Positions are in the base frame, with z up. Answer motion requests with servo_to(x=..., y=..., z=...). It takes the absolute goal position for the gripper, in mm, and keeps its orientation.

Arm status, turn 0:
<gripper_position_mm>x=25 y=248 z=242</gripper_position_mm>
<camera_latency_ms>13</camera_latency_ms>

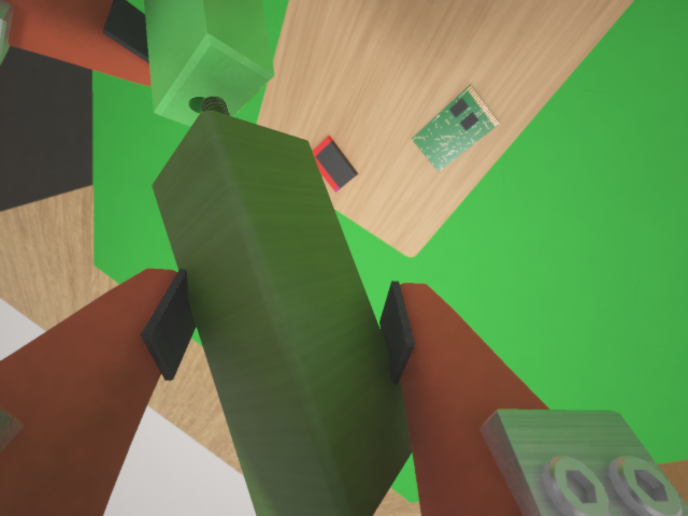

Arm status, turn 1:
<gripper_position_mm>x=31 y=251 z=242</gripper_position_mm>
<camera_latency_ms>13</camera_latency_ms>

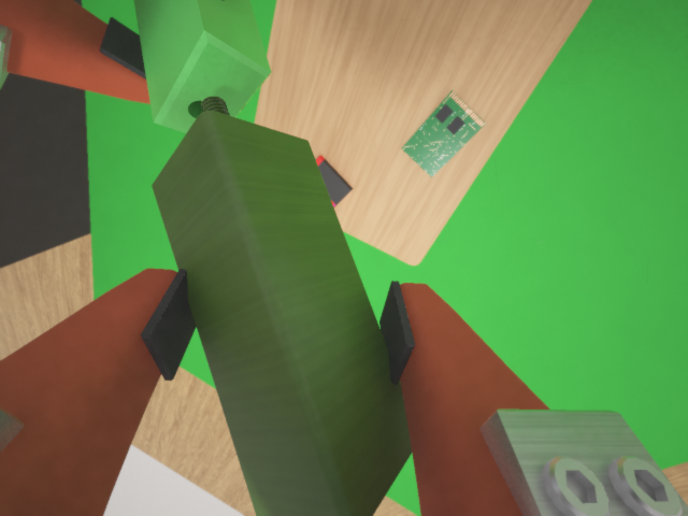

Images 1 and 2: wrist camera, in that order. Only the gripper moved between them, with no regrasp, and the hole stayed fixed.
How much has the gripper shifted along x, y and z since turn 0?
x=6 y=3 z=0

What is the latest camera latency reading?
13 ms
